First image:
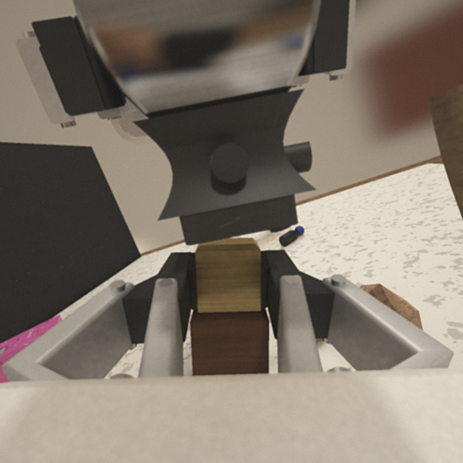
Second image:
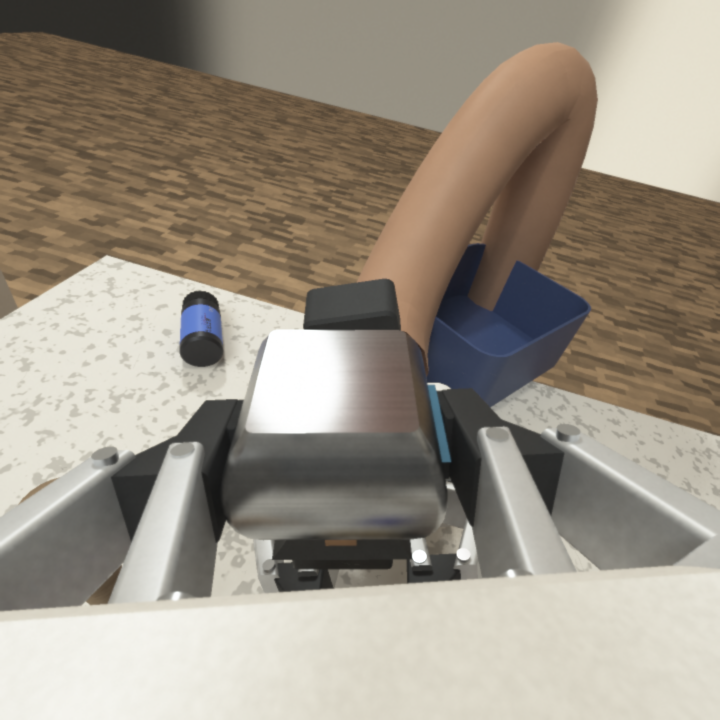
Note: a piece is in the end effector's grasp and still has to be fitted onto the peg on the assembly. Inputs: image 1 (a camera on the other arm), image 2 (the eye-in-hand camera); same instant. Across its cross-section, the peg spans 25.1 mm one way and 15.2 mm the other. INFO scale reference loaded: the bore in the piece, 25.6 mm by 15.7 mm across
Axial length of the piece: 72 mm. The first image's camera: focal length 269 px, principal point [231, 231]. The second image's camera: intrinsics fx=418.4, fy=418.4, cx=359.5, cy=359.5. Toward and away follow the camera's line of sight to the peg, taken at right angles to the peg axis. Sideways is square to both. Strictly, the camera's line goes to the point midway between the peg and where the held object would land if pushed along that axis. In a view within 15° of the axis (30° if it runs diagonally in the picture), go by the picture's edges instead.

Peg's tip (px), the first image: [227, 241]
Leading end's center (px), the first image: [239, 227]
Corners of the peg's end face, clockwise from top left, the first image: [203, 238], [252, 237], [255, 243], [200, 244]
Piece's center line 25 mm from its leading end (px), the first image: [223, 142]
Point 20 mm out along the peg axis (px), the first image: [226, 191]
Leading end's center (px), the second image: [343, 537]
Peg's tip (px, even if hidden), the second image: [358, 643]
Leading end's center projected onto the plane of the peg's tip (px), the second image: [349, 551]
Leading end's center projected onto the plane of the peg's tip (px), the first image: [240, 261]
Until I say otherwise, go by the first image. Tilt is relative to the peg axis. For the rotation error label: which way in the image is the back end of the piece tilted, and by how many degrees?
Left, 9.6°
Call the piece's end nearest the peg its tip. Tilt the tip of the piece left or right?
Left
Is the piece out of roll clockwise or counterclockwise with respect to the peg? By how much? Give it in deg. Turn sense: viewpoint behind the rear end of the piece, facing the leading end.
1.6° counterclockwise
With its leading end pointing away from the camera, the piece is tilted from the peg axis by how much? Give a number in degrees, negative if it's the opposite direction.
1.1
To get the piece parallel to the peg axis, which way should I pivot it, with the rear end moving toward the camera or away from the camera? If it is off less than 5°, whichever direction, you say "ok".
ok
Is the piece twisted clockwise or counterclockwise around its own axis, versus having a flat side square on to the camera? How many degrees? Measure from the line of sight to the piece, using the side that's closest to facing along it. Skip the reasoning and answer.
2.3° counterclockwise
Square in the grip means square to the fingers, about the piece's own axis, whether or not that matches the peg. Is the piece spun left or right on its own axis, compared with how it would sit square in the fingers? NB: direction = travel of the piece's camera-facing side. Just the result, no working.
Left
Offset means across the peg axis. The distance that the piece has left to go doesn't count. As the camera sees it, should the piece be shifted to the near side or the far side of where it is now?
the far side
